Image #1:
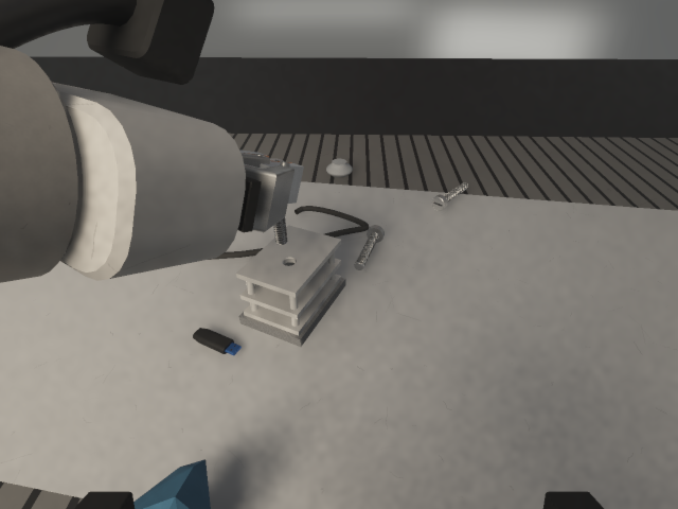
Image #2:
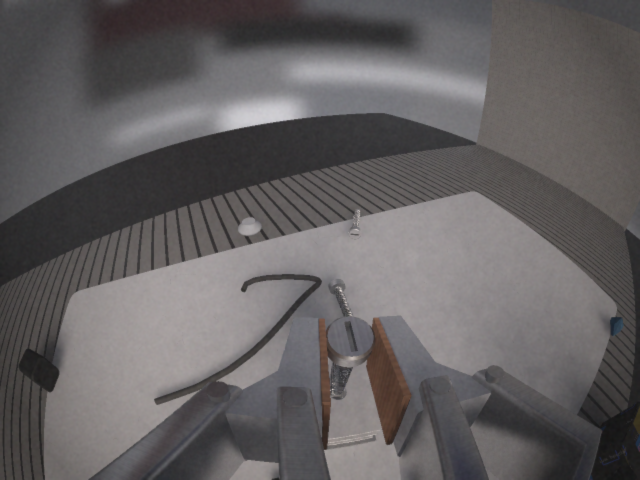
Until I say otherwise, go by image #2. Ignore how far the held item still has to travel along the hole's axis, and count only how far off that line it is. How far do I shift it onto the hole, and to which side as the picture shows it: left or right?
1 mm to the right
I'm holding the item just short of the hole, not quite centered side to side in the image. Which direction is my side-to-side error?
Leftward.
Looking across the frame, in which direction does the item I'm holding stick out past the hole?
To the left.
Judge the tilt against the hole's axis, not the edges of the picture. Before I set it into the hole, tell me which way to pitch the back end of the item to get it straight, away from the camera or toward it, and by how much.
Away from the camera by 2°
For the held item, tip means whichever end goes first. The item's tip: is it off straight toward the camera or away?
Away, by 2°.
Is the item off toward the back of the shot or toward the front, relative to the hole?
Toward the front
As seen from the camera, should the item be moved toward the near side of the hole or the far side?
far
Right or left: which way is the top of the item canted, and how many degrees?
Right, 2 degrees
